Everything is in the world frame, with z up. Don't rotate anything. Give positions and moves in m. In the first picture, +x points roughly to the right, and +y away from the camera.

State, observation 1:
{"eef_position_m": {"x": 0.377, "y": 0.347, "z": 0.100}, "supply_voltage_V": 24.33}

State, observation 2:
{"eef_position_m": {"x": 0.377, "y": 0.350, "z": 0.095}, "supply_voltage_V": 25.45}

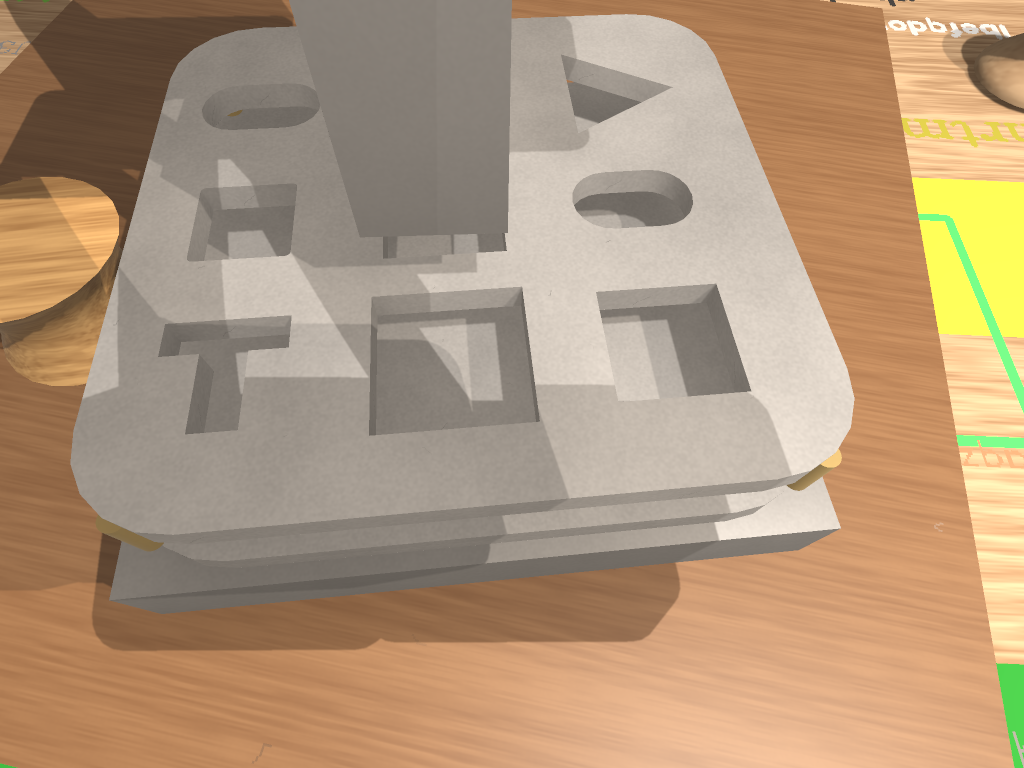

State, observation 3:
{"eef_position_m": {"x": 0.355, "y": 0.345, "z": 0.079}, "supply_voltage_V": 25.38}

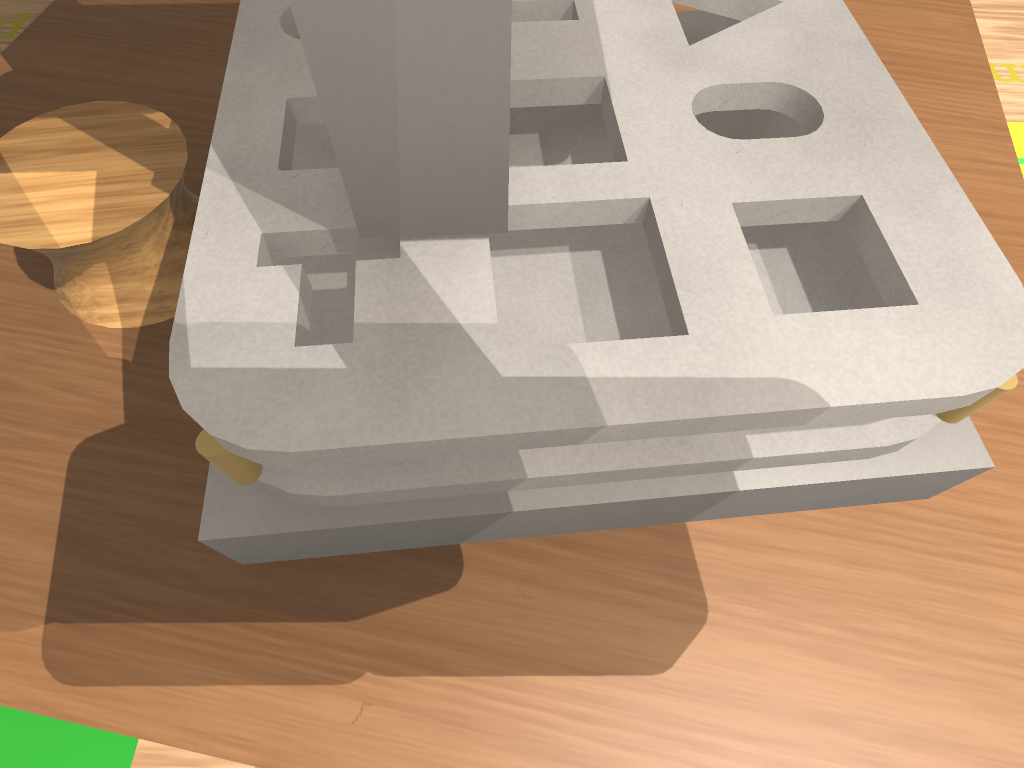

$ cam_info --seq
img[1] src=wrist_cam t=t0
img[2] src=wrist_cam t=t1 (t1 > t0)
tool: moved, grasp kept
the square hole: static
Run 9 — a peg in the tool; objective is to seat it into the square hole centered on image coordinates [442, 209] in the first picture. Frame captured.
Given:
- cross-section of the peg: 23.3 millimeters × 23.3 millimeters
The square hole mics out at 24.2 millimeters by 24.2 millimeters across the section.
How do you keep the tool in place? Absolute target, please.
{"x": 0.355, "y": 0.345, "z": 0.079}

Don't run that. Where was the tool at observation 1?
{"x": 0.377, "y": 0.347, "z": 0.100}

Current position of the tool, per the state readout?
{"x": 0.355, "y": 0.345, "z": 0.079}
